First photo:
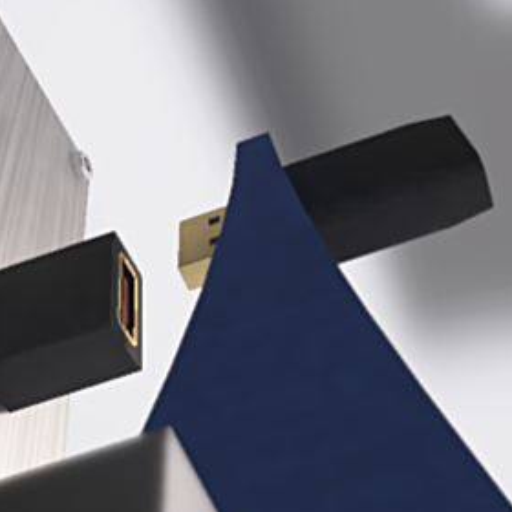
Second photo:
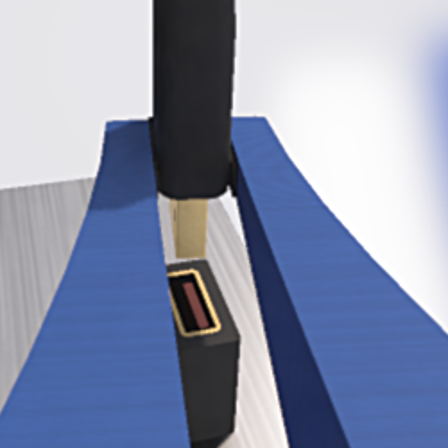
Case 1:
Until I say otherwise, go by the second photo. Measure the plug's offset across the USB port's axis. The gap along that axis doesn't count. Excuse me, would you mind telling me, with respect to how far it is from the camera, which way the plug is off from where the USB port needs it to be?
Too far from the camera
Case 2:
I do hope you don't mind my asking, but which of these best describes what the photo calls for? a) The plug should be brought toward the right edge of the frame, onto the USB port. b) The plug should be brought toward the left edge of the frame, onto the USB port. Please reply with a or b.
a
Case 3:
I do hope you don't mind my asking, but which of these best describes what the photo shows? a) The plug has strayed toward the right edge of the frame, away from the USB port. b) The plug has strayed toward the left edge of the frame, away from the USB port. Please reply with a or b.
b
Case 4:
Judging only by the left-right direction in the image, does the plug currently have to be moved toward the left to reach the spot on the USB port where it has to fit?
No
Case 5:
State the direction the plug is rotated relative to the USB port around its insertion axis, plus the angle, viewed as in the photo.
clockwise, 9.6°
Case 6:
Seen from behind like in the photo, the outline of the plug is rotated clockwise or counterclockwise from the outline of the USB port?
clockwise
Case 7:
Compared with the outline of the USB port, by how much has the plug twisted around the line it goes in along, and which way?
Clockwise, 9.6°.
